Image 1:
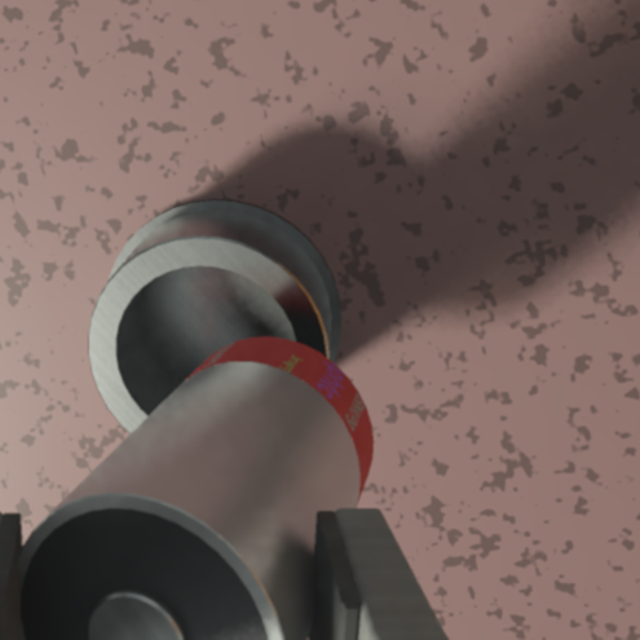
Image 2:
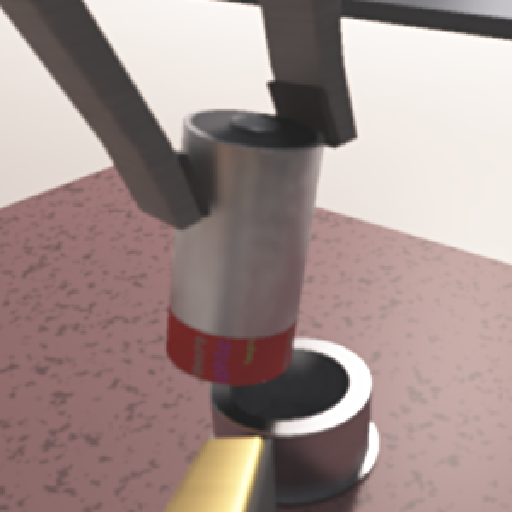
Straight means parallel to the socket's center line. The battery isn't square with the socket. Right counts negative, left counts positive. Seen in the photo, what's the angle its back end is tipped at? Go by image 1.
10.2°

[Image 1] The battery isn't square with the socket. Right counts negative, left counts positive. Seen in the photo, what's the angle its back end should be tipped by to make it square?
-10.2°

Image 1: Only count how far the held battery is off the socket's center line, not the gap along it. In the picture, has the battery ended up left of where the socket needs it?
No

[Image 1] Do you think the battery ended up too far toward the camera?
No

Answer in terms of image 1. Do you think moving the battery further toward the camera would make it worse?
No

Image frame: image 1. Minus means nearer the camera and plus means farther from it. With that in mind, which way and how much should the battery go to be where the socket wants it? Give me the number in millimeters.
-4.6 mm
